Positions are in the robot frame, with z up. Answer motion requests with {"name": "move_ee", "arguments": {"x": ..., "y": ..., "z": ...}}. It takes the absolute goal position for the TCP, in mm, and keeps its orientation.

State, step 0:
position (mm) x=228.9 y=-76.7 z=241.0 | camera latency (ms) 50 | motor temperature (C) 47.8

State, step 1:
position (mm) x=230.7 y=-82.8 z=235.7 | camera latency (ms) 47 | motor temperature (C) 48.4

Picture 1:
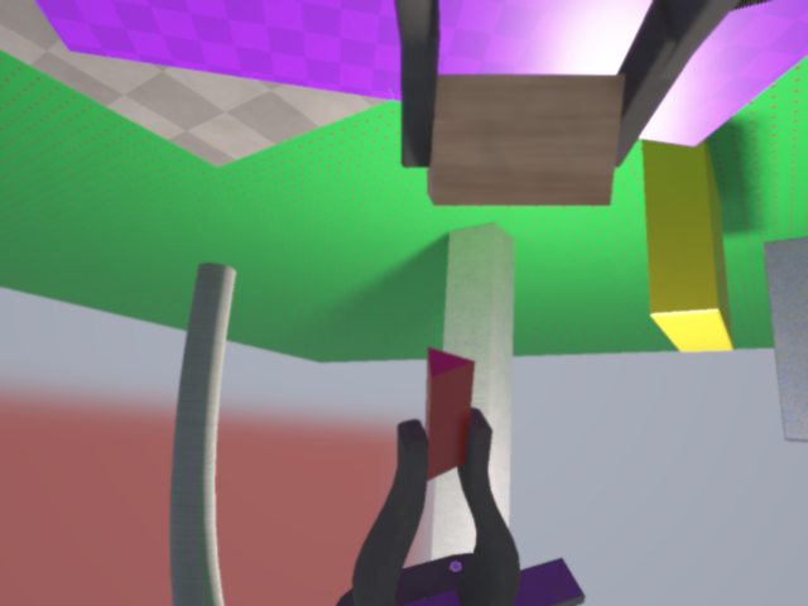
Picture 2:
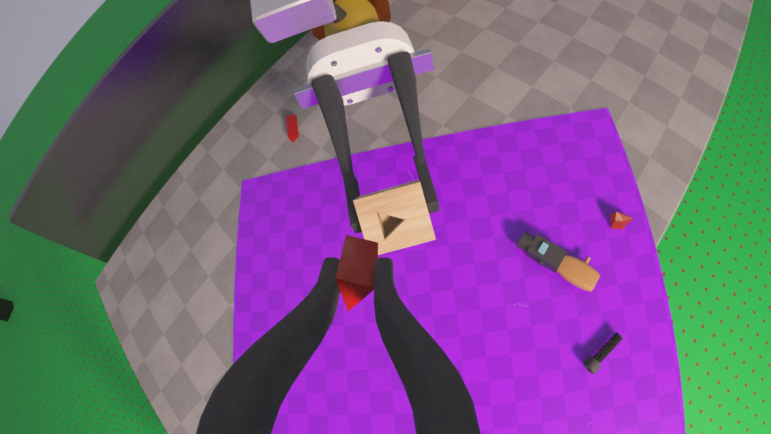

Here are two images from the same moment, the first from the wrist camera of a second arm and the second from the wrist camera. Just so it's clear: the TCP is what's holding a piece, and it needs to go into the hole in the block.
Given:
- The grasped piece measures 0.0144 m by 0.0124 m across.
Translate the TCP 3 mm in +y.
{"name": "move_ee", "arguments": {"x": 230.7, "y": -79.8, "z": 235.7}}
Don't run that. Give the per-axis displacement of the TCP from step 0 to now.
x=1.8 y=-6.1 z=-5.3
